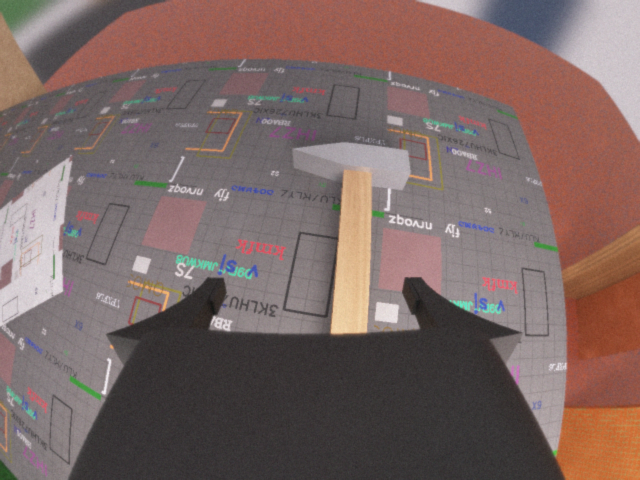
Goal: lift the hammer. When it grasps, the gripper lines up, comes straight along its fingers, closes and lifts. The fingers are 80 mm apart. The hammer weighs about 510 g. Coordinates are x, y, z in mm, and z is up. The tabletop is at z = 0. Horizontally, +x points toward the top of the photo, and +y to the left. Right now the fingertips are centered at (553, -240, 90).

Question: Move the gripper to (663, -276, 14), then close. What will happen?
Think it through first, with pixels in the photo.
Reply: Open fingertips: (311, 183) and (401, 185)
Their height above the table: 14 mm
Way in: clear.
The fingers overlap it by 15 mm from their tips.
Width at the pads: 25 mm
Once gripped, the pads press on it about 5° from head-on.
Weight: about 510 g
Center of mass: (360, 174)
The pads can hold that.
Answer: It's held firmly, and lifts cleanly.

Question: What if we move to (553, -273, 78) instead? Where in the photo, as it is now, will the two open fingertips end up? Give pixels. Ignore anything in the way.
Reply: (299, 293) and (454, 288)

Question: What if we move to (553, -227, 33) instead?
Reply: (231, 307) and (356, 308)

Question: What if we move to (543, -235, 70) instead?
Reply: (226, 314) and (383, 314)

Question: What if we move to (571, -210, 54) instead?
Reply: (199, 270) and (331, 272)
